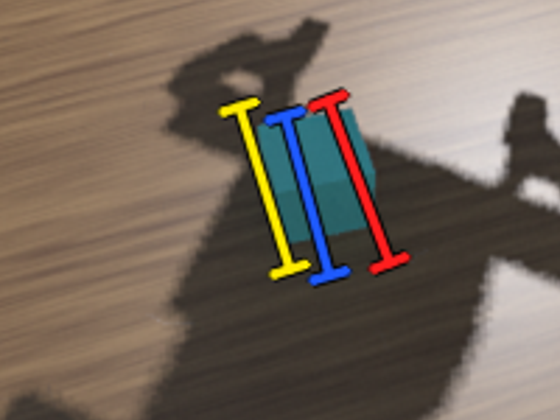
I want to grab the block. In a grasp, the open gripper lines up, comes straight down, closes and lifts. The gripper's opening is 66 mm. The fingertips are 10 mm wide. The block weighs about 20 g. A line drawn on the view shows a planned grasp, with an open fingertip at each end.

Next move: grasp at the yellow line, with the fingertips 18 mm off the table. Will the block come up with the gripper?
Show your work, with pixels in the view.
Open fingertips: [239, 106] and [290, 269]
Way in: clear.
The fingers overlap it by 10 mm from their tips.
Width at the pads: 26 mm
Once gripped, the pads press on it head-on.
Weight: about 20 g
Center of mass: [315, 176], 15 mm horizontally from the middle of where it's gripped
The pads can hold that.
Answer: Yes.
